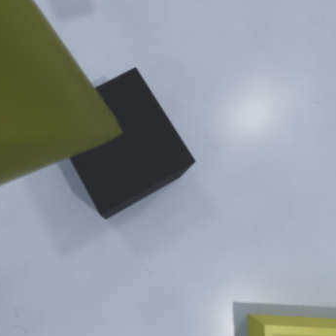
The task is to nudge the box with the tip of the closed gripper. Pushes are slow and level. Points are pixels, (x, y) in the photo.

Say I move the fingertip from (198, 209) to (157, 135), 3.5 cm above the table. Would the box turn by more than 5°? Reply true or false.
true
